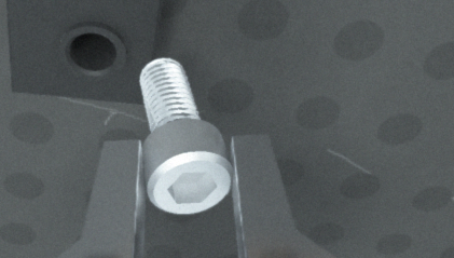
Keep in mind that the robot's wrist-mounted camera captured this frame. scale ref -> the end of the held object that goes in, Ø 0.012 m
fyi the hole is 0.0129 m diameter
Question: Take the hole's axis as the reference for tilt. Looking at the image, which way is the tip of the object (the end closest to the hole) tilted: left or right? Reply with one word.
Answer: left
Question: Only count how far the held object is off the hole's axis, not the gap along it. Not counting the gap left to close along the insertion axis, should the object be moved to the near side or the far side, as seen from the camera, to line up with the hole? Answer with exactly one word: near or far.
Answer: far
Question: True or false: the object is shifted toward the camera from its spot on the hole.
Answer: True
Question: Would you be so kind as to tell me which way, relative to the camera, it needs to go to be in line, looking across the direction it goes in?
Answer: Away from the camera
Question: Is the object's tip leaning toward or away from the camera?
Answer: It's leaning away from the camera.
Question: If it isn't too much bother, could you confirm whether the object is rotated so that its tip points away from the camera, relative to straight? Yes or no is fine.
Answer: Yes
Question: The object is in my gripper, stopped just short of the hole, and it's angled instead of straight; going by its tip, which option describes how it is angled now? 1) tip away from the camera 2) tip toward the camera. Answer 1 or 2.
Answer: 1
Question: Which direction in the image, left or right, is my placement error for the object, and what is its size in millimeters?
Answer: Right, 18.7 mm
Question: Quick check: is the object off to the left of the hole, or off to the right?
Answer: It's off to the right.
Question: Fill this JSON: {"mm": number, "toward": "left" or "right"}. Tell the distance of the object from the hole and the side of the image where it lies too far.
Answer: {"mm": 18.7, "toward": "right"}
